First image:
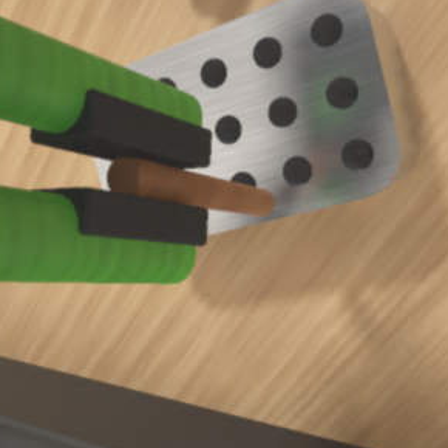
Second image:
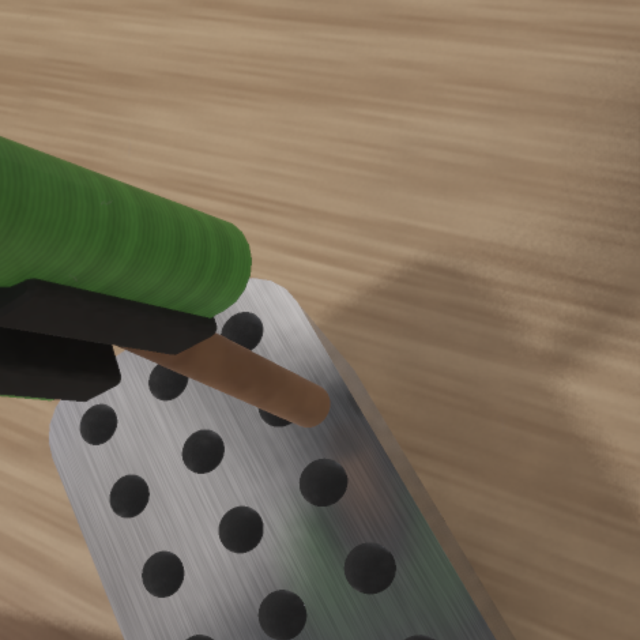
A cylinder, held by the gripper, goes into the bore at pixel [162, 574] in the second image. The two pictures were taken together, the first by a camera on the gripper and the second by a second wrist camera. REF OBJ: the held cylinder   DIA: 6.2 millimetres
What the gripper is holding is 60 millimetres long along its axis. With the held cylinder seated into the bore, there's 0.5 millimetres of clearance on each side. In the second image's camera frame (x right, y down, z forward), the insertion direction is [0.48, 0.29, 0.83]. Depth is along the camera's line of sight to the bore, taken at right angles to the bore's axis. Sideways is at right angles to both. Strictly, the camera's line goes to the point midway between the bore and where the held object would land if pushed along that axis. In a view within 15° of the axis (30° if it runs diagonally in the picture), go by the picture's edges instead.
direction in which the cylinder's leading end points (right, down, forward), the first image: [0.49, 0.00, 0.87]
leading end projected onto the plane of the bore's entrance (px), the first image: (275, 198)
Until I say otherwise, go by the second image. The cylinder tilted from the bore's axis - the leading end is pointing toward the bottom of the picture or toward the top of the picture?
up
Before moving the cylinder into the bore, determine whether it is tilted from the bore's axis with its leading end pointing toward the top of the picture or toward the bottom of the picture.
up
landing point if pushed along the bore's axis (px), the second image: (329, 424)
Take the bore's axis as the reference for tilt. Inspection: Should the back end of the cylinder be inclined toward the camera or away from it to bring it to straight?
The back end should be inclined 7° toward the camera.
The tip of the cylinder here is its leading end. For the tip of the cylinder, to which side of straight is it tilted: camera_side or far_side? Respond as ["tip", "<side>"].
["tip", "camera_side"]
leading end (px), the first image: (262, 202)
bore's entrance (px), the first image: (213, 73)
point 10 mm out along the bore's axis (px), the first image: (196, 70)
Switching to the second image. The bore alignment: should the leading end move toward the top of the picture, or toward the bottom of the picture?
down
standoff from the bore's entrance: 9.1 mm
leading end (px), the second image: (310, 406)
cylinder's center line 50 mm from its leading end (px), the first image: (155, 182)
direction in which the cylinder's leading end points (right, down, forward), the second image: [0.63, 0.22, 0.75]
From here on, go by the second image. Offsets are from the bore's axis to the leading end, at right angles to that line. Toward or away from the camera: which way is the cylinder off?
Toward the camera
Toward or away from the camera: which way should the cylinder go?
Away from the camera
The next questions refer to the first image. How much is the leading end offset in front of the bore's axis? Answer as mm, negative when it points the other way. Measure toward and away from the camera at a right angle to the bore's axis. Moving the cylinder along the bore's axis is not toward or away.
14.3
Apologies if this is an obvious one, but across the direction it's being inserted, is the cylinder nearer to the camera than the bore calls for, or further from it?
nearer
